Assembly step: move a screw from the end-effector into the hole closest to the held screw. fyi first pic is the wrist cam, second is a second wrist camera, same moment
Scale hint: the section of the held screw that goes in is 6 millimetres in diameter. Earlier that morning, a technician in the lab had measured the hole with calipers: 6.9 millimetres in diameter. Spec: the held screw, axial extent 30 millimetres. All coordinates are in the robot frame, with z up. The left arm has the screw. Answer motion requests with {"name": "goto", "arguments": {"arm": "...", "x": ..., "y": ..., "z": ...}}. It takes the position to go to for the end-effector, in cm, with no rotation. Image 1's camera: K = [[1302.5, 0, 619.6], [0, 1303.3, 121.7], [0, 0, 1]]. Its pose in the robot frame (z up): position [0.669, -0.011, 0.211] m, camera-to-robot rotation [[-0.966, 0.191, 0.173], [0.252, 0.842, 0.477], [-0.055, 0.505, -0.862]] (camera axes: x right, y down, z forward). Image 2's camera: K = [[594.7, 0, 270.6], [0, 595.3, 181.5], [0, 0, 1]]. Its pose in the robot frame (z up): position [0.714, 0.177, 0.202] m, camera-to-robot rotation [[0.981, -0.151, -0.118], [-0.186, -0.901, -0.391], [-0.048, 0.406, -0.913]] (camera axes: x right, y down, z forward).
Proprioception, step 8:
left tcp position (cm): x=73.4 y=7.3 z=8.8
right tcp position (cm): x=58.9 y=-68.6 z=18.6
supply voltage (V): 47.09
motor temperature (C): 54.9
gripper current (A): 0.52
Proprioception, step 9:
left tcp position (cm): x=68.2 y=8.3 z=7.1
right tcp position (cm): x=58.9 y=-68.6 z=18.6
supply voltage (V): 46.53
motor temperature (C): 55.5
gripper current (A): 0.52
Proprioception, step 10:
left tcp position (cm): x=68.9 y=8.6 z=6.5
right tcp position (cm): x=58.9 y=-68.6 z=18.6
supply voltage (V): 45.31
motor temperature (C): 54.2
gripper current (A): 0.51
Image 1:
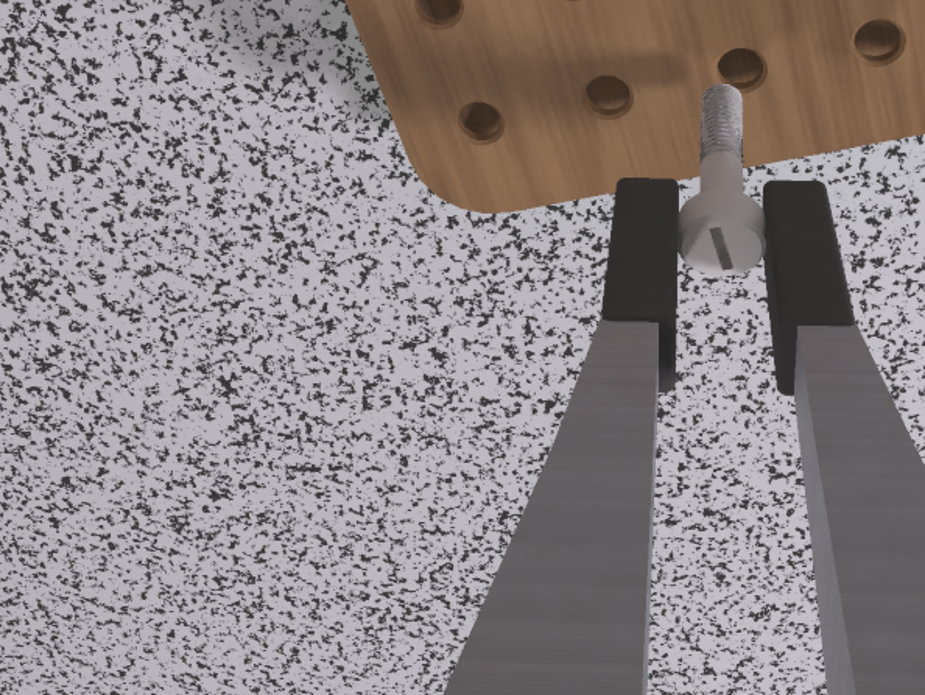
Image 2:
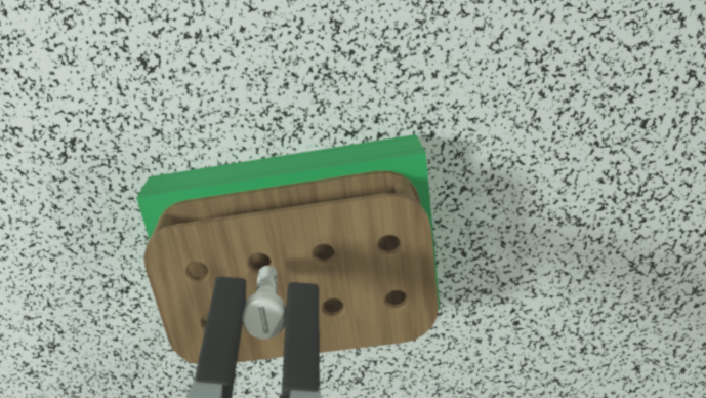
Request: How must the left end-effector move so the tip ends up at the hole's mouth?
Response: {"name": "goto", "arguments": {"arm": "left", "x": 68.6, "y": 8.6, "z": 5.8}}
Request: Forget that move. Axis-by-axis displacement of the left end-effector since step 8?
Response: x=-4.5 y=1.3 z=-2.3
